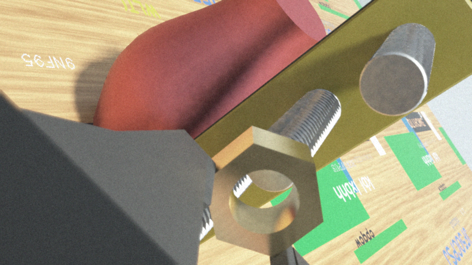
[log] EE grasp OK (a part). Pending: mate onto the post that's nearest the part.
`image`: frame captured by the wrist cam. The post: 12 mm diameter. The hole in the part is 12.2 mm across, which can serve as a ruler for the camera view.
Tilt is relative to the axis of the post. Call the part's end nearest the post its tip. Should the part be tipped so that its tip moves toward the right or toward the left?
Its tip should move toward the right.
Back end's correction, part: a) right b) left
b
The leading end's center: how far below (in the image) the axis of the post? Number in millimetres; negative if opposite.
0.3
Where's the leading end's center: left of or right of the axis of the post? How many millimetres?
right, 0.3 mm
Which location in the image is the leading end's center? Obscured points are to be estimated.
(262, 179)
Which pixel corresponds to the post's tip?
(270, 166)
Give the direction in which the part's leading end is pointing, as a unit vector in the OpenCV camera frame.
[0.00, -0.30, 0.96]
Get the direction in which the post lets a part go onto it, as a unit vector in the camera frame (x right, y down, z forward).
[0.37, -0.30, 0.88]
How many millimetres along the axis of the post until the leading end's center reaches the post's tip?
5.9 mm
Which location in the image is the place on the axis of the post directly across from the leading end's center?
(260, 177)
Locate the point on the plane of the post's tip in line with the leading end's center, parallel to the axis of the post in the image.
(271, 168)
